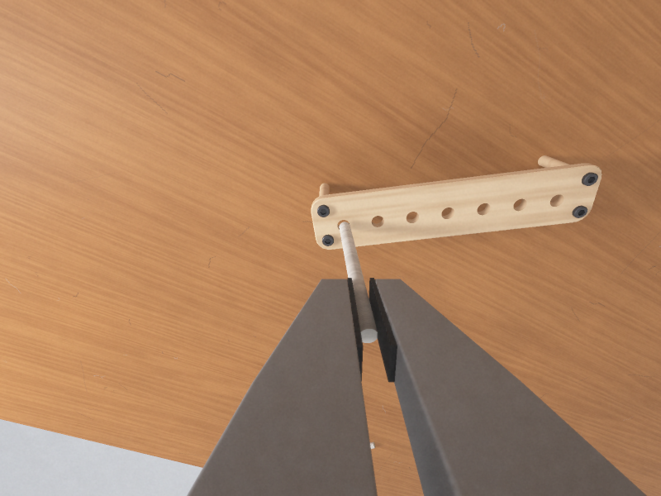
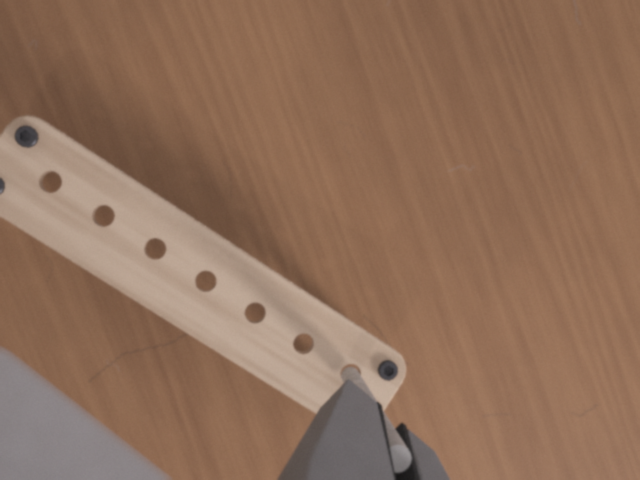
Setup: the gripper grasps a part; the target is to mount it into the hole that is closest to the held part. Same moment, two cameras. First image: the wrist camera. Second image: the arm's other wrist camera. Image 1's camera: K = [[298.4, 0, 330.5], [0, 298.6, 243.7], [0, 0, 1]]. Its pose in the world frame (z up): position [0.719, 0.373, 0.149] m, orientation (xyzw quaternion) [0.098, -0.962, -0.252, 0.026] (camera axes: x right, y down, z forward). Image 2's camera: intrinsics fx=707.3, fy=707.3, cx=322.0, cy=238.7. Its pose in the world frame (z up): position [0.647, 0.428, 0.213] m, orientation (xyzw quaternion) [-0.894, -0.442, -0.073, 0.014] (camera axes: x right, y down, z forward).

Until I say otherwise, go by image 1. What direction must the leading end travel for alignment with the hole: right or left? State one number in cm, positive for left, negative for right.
0.04

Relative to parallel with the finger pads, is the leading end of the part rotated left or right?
Left

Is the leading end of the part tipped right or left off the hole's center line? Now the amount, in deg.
3° left

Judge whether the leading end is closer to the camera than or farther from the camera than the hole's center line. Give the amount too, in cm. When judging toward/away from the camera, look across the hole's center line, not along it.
0.03 cm closer

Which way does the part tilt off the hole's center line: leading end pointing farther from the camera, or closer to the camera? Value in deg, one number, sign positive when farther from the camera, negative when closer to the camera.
1

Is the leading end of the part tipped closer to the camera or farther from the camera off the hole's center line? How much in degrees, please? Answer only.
1° farther
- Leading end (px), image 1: (344, 226)
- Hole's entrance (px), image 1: (343, 225)
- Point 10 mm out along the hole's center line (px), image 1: (344, 236)
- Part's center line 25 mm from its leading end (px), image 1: (351, 255)
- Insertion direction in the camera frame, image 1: [0.00, -0.49, 0.87]
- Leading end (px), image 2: (350, 375)
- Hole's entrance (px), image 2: (350, 374)
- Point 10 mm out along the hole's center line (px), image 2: (358, 383)
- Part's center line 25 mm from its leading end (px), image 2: (364, 400)
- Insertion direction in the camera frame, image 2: [-0.14, -0.04, 0.99]
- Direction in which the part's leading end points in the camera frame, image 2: [-0.09, -0.03, 1.00]
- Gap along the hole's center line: 0.21 cm
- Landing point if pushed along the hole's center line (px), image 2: (348, 374)
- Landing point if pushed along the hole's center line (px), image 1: (344, 224)
